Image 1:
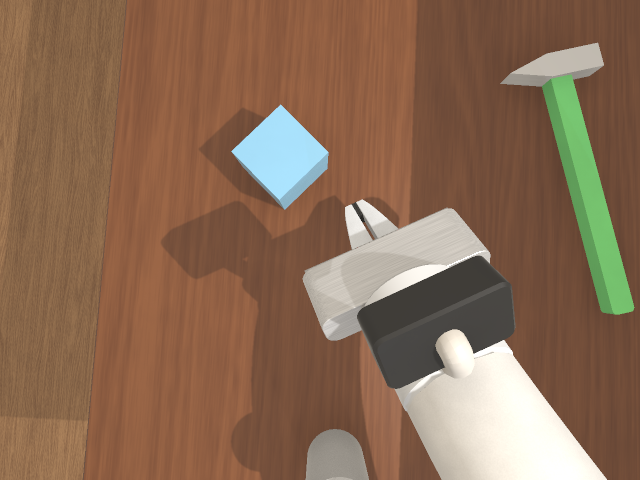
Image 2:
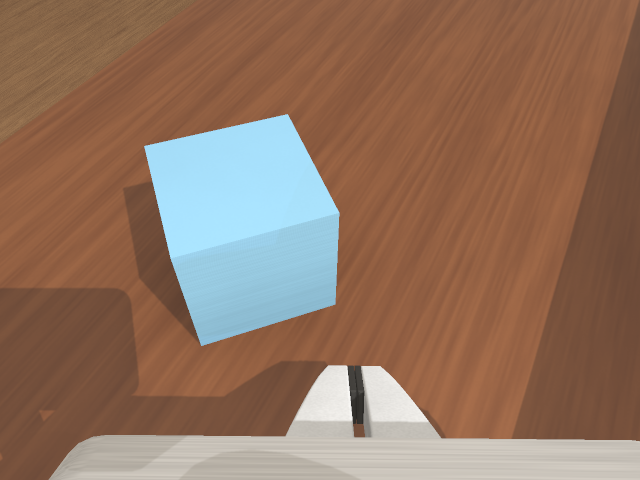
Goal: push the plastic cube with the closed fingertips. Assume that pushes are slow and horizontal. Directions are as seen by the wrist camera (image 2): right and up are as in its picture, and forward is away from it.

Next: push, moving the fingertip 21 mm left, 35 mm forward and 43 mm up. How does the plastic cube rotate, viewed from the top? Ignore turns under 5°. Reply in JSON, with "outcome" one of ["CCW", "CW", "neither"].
{"outcome": "CCW"}
